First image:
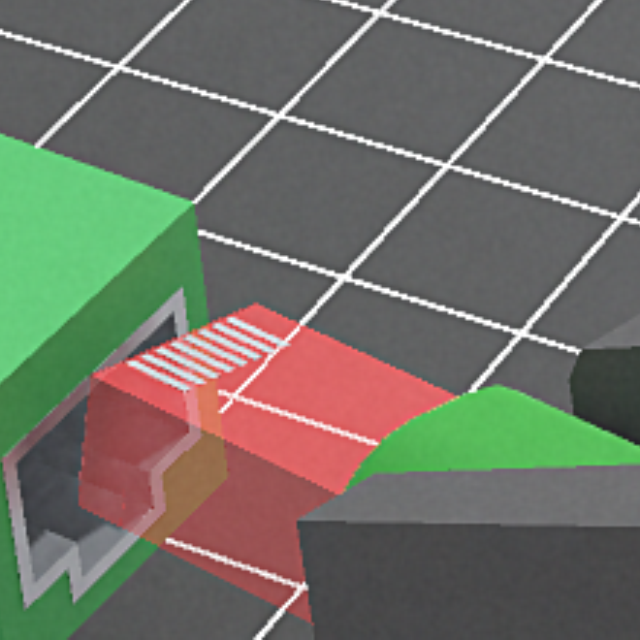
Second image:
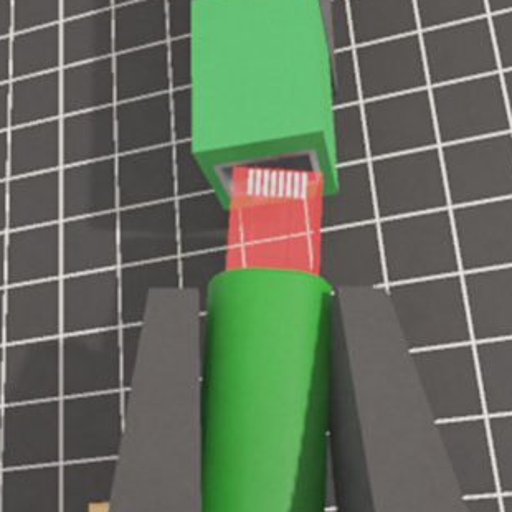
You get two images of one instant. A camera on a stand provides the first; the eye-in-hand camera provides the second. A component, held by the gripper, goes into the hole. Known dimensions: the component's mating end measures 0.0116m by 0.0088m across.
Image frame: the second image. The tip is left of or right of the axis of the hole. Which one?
Right

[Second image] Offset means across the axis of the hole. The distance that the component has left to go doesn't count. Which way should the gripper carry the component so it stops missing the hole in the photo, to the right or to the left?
It should carry it to the left.

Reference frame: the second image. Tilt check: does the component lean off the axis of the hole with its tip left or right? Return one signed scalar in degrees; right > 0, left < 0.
5

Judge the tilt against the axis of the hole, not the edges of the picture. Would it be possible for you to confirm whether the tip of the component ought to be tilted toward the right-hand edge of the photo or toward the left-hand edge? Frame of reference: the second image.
It ought to be tilted toward the left-hand edge.

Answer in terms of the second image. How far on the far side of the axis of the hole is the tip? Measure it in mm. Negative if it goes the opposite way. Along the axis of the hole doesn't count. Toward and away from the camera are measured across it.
-3

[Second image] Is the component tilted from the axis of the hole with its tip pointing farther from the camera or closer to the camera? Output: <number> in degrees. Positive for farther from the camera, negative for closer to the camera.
-1

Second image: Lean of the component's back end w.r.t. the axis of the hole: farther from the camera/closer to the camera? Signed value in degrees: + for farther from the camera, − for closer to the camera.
1

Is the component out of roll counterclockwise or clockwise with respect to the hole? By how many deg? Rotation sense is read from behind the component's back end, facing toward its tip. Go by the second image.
17° clockwise

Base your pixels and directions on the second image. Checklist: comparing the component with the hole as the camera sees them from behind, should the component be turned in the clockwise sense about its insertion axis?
No
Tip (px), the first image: [164, 401]
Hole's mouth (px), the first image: [103, 446]
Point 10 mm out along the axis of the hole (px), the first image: [280, 515]
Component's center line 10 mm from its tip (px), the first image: [332, 482]
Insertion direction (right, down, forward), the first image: [-0.82, -0.24, 0.52]
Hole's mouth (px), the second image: [269, 174]
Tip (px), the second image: [275, 180]
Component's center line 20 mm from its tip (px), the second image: [268, 321]
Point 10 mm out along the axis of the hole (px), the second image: [271, 239]
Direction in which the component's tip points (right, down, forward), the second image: [0.07, -0.97, 0.25]
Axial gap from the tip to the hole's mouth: 3 mm
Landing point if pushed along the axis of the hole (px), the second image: [274, 162]
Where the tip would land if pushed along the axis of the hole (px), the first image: [114, 382]

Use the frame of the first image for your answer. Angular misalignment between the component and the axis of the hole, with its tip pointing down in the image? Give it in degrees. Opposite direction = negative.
-4

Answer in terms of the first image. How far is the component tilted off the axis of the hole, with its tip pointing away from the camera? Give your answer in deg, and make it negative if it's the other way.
3

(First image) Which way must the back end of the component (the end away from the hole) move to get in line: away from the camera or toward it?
Away from the camera

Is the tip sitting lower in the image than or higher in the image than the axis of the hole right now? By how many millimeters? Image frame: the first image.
3 mm higher

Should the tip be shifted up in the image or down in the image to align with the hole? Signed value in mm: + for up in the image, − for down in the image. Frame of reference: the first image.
-3
